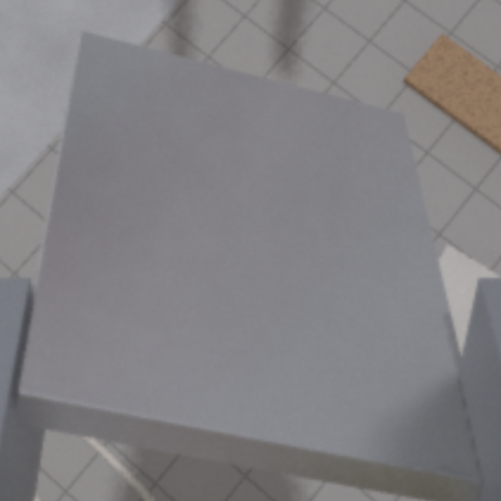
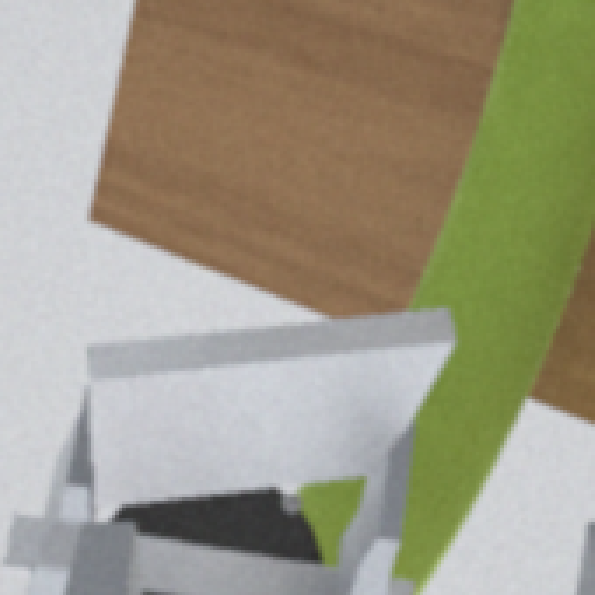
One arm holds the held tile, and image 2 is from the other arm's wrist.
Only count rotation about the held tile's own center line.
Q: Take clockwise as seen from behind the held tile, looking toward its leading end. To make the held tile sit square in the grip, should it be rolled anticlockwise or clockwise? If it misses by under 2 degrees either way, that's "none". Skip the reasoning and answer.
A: anticlockwise
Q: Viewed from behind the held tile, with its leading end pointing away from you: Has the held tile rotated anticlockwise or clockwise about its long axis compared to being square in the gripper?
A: clockwise
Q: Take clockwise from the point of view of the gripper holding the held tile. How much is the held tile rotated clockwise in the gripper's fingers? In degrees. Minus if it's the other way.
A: +17
